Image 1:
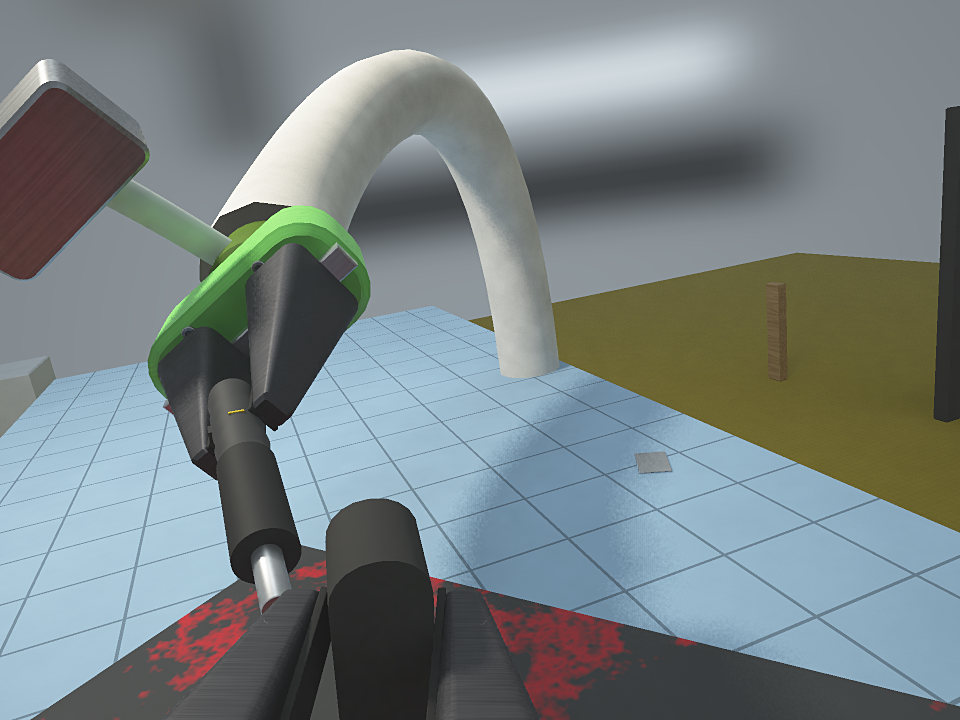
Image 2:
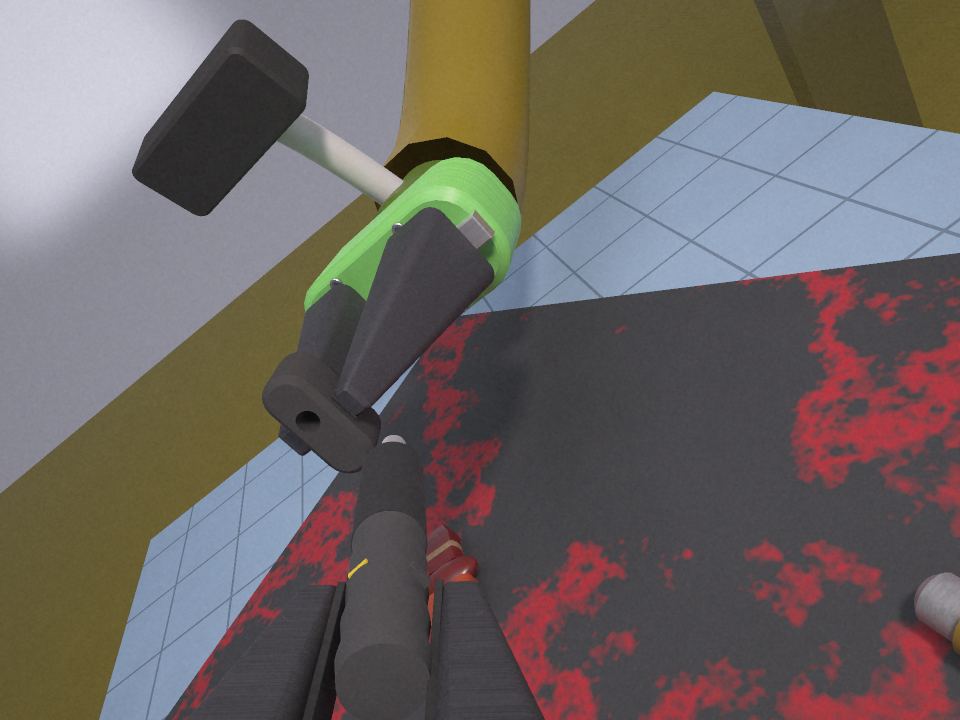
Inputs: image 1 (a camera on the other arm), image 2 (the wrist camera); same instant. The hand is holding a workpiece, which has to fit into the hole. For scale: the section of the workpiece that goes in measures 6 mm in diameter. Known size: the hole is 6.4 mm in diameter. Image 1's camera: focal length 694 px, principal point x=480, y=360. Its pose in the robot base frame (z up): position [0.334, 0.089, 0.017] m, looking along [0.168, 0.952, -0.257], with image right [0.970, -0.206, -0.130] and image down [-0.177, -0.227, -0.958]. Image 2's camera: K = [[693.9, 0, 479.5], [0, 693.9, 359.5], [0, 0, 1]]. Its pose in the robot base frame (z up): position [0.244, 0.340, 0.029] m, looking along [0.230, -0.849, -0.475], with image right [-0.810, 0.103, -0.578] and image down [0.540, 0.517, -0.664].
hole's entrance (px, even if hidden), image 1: x=375, y=566
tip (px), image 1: x=278, y=608
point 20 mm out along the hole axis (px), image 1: x=366, y=496
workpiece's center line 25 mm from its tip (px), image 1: x=259, y=524
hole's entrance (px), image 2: x=308, y=421
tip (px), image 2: x=393, y=446
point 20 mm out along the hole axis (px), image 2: x=289, y=463
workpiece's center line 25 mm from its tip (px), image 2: x=391, y=489
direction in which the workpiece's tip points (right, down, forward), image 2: [-0.10, -0.25, 0.96]
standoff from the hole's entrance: 11.7 mm
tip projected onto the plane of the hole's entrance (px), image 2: x=398, y=422
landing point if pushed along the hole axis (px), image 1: x=275, y=659
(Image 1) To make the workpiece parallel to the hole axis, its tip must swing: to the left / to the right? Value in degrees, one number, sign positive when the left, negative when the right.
10
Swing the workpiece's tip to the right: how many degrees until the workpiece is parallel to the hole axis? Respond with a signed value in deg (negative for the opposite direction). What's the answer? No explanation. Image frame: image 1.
-10
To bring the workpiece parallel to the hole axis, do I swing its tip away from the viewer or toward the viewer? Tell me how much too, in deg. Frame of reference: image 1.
3 deg toward
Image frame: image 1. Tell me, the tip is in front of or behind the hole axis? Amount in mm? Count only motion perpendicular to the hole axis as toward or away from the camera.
16.7 mm behind
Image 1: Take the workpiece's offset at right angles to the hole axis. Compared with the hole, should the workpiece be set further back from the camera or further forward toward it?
Further forward
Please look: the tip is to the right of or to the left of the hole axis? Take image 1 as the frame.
left
